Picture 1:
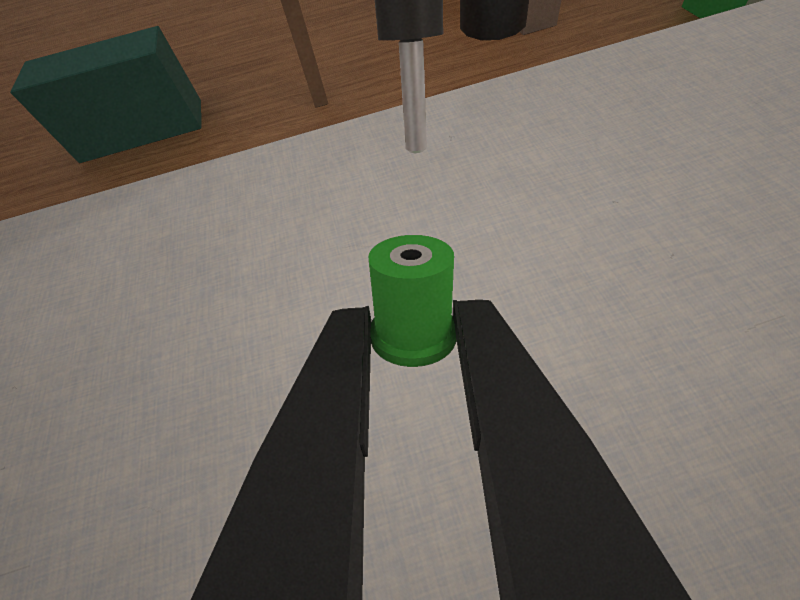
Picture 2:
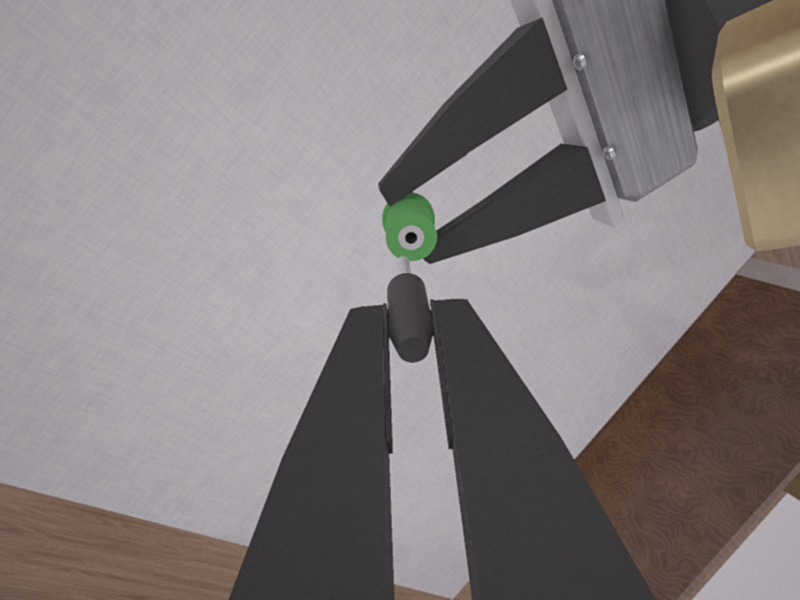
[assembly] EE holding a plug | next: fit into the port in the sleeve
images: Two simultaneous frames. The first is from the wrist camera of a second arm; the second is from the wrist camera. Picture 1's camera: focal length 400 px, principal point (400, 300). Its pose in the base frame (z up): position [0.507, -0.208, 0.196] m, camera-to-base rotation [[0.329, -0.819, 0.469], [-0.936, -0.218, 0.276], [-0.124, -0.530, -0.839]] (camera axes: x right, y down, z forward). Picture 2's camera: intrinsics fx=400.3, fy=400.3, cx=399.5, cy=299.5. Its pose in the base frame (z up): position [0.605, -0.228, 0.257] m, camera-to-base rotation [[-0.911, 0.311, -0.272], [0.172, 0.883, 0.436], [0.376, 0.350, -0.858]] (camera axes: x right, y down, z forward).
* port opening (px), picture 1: (411, 254)
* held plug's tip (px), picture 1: (416, 150)
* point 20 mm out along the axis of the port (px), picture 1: (408, 159)
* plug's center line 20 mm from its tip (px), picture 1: (409, 21)
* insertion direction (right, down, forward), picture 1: [0.04, 0.80, 0.60]
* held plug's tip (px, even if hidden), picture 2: (403, 261)
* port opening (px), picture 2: (411, 237)
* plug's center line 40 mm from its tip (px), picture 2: (411, 338)
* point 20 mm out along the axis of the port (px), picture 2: (414, 260)
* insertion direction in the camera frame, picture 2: [-0.03, -0.48, 0.88]
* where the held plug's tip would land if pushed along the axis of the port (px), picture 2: (401, 238)
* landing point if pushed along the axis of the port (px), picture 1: (418, 247)
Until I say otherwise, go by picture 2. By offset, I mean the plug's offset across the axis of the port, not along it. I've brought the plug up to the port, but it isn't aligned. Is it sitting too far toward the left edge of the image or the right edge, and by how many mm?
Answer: The left edge, 3.6 mm
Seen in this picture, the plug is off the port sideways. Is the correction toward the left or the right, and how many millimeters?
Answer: Toward the right, 3.6 mm
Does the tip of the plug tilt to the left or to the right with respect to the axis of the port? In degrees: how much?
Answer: left, 1 degree
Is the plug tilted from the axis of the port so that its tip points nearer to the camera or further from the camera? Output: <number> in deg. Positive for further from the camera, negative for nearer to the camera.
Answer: -2
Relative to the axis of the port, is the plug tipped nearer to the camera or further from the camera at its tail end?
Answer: further
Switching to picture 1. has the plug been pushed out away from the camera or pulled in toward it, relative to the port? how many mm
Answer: pushed out away from the camera, 3.2 mm
